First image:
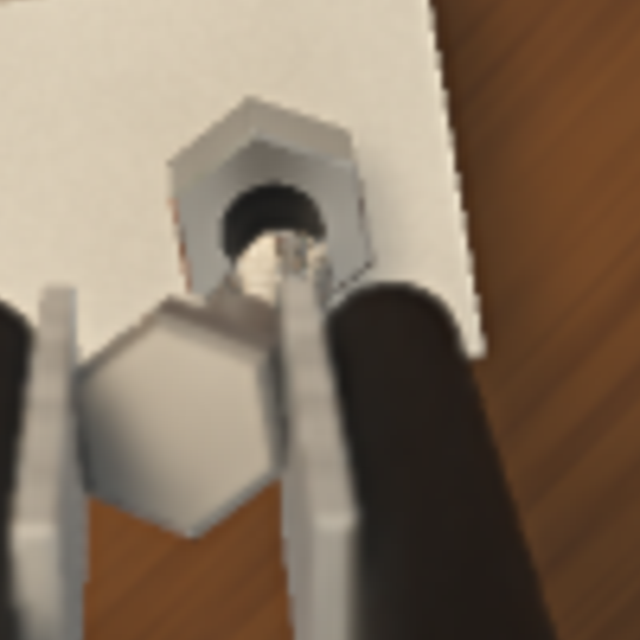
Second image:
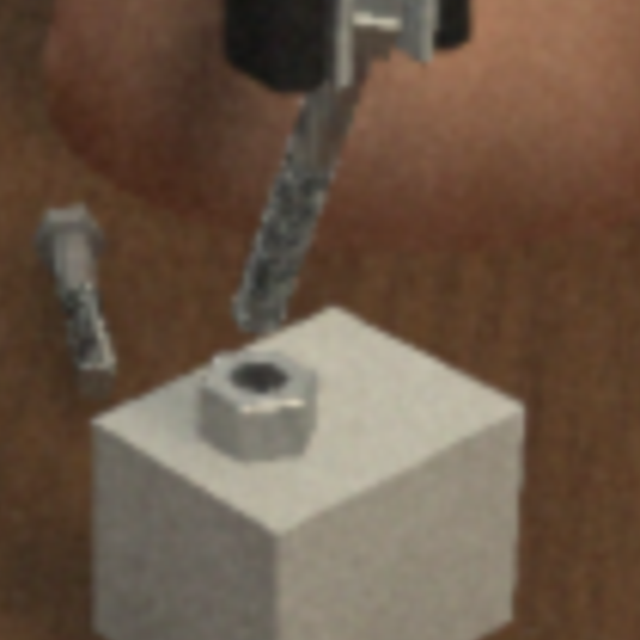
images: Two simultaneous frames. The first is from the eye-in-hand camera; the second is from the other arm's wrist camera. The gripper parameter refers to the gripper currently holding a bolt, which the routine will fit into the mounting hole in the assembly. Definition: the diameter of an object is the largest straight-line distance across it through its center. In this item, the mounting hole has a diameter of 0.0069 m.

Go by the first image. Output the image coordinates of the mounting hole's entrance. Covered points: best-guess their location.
(272, 232)

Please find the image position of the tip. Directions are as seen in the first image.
(288, 276)

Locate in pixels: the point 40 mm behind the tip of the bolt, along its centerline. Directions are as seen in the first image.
(185, 412)

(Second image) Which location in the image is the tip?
(255, 319)

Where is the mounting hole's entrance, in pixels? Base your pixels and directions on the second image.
(258, 377)

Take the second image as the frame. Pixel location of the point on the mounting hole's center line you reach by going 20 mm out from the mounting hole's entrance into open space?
(261, 224)

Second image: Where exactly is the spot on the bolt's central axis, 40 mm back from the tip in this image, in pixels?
(357, 24)

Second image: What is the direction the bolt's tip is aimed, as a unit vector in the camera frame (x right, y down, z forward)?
[-0.19, 0.84, 0.51]

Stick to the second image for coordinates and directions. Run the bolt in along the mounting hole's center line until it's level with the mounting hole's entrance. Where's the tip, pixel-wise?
(254, 378)

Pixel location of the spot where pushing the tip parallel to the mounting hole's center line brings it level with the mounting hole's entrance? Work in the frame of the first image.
(281, 232)

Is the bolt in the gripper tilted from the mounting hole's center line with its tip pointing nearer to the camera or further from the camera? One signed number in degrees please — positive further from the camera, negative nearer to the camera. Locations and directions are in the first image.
14

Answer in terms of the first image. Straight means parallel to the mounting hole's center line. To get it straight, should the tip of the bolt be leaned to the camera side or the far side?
Lean it 14° to the camera side.

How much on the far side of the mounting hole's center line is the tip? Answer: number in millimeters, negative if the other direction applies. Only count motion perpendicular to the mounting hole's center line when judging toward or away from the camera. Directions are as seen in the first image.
0.1

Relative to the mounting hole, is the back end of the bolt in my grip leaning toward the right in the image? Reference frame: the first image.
No

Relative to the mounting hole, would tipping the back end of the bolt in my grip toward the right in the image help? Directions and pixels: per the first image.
Yes
